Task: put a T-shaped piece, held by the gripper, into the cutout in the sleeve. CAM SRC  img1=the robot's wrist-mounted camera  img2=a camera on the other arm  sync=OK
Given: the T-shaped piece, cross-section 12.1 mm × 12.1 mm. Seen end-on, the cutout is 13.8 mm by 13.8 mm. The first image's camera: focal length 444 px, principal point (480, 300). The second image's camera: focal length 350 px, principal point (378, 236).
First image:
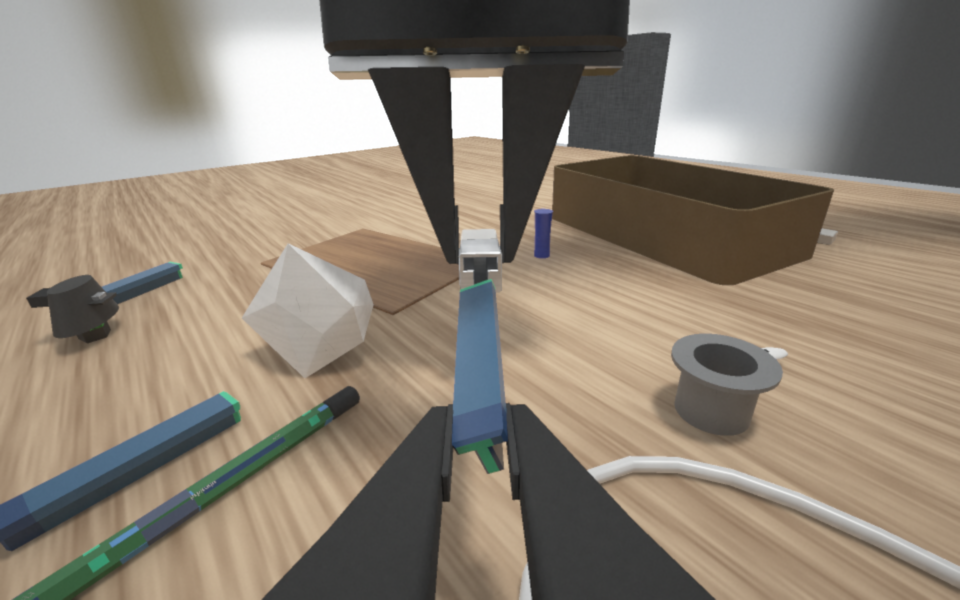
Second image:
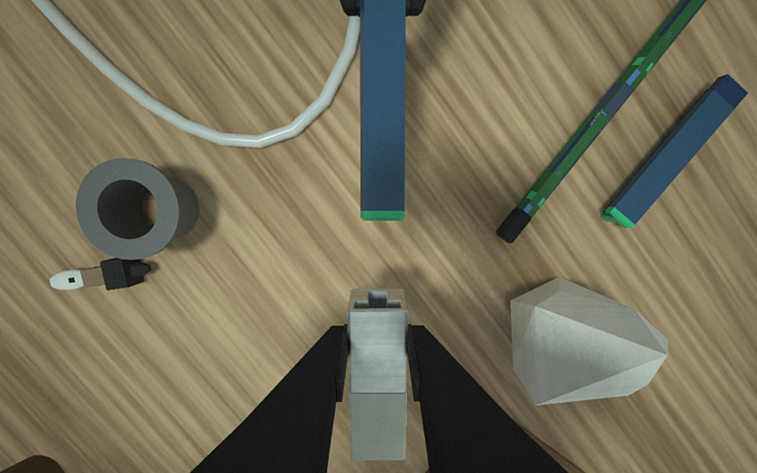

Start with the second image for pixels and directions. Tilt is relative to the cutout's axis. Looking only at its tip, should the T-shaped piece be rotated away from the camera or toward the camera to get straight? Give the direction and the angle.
Away from the camera, 10°

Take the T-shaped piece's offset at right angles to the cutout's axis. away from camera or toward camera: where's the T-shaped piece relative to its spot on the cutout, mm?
away from camera, 2 mm
